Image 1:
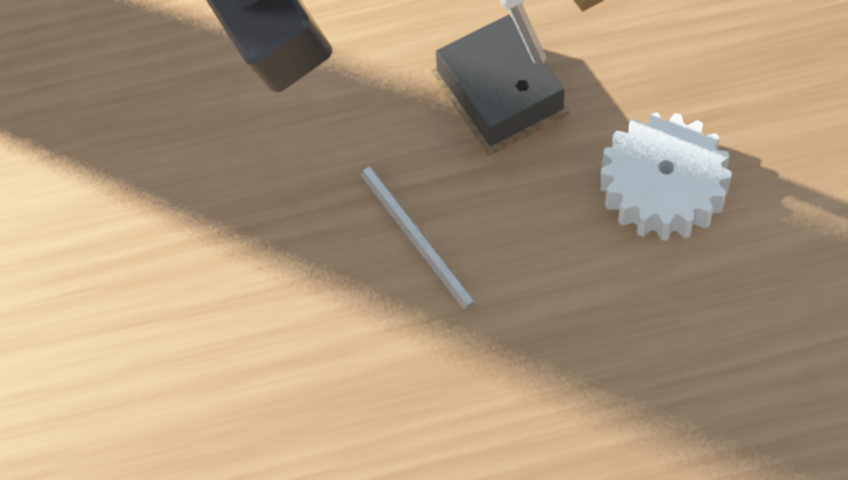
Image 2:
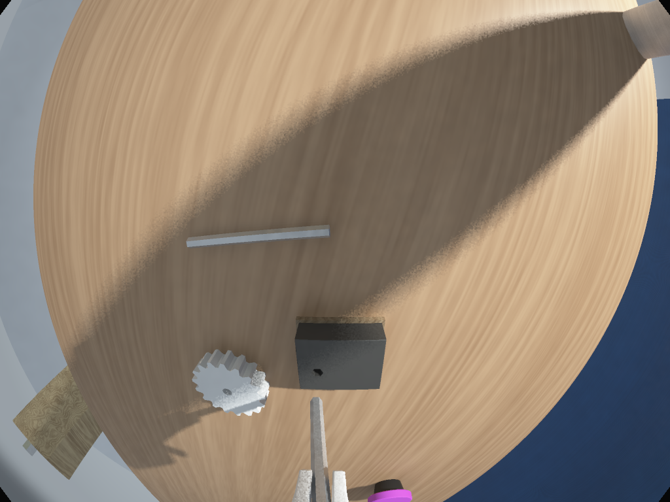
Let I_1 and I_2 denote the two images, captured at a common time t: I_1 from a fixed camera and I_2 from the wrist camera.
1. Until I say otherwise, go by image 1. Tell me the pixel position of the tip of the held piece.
(539, 59)
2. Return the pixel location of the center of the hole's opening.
(522, 85)
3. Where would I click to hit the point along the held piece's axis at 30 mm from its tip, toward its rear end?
(518, 13)
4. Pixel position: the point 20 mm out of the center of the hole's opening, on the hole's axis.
(522, 54)
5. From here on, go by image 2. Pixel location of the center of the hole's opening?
(317, 372)
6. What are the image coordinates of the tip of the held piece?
(316, 400)
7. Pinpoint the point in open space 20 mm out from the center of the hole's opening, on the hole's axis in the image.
(313, 405)
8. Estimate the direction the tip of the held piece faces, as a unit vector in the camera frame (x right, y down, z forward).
[-0.08, -0.06, 0.99]
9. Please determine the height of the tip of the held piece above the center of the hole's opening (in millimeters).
12 mm
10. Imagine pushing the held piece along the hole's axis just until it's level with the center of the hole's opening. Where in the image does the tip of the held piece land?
(317, 382)
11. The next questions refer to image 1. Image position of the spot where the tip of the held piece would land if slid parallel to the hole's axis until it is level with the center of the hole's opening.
(539, 77)
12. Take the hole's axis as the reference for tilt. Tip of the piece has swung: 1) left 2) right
2
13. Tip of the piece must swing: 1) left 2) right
1
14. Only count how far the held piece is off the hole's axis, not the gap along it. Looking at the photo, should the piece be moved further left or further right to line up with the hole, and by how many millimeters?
Further left, 6 mm
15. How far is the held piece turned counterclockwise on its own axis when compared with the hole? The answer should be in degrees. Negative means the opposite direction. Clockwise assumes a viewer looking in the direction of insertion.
1
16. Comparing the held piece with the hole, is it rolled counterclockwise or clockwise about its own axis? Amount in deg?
counterclockwise, 1°
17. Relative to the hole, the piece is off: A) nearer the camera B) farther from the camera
B
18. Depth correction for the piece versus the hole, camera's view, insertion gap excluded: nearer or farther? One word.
nearer
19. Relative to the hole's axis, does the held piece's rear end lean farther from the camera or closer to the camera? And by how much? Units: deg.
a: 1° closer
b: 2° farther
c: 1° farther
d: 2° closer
d
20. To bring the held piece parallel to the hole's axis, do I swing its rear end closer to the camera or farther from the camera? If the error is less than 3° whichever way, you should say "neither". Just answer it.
neither
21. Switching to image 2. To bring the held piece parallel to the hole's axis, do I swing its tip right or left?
right
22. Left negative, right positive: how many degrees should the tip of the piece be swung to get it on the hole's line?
4°
